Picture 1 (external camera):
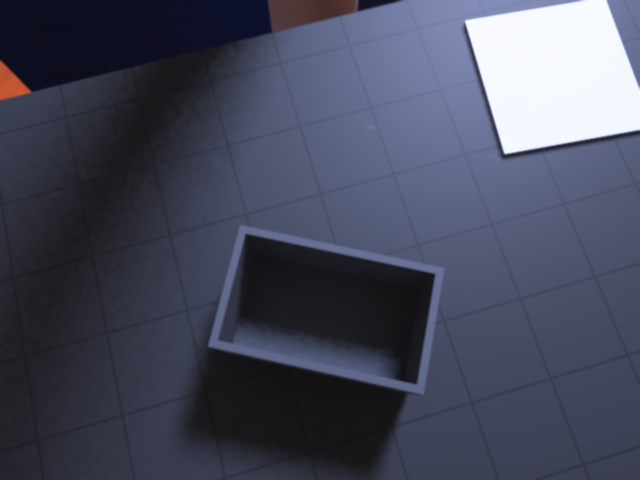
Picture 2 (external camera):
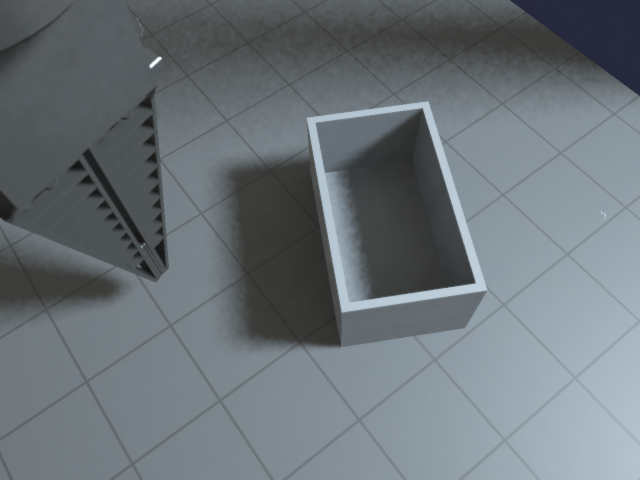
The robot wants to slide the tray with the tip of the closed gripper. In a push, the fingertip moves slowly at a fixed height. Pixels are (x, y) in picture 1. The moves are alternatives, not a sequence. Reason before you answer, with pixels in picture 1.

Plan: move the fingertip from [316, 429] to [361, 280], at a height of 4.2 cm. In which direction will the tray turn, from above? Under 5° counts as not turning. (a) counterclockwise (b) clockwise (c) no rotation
Center of mass: [327, 313]
Looking along the push, its line passes 1.3 cm right of the center of mass.
Pushing on the right turns it counterclockwise.
Answer: a

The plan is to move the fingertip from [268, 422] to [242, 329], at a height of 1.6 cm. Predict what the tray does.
Center of mass: [327, 313]
Looking along the push, its line passes 4.8 cm left of the center of mass.
Pushing on the left turns it clockwise.
Answer: It slides, and turns clockwise by about 20° (seen from above).

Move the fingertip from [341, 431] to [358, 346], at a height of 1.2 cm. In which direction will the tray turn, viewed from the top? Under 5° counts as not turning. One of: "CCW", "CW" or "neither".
Center of mass: [327, 313]
Looking along the push, its line passes 2.1 cm right of the center of mass.
Pushing on the right turns it counterclockwise.
Answer: CCW

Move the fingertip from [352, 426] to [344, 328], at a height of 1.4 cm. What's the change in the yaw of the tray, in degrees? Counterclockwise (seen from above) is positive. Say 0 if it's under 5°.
Center of mass: [327, 313]
Looking along the push, its line passes 0.9 cm right of the center of mass.
Pushing on the right turns it counterclockwise.
Answer: 15

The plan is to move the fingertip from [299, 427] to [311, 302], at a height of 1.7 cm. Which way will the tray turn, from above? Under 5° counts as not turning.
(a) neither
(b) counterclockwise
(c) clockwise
Center of mass: [327, 313]
Looking along the push, its line passes 1.0 cm left of the center of mass.
Pushing on the left turns it clockwise.
Answer: c

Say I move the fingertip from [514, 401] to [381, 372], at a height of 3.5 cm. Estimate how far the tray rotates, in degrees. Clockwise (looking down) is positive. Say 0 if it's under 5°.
Center of mass: [327, 313]
Looking along the push, its line passes 2.6 cm left of the center of mass.
Pushing on the left turns it clockwise.
Answer: 11
